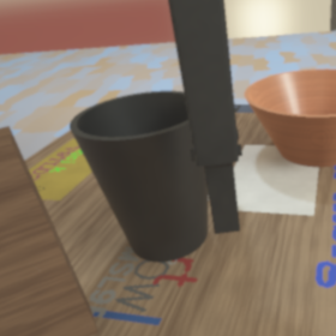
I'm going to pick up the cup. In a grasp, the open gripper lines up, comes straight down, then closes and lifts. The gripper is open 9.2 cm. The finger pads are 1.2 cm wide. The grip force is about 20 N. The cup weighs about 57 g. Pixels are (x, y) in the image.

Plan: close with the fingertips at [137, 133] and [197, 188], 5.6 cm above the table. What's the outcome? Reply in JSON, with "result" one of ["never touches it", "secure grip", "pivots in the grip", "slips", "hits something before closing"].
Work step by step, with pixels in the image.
Way in: clear.
The fingers overlap it by 3.0 cm from their tips.
Width at the pads: 6.8 cm
Once gripped, the pads press on it head-on.
Weight: about 57 g
Center of mass: [157, 183], 0.7 cm horizontally from the middle of where it's gripped
The pads can hold that.
Answer: {"result": "secure grip"}
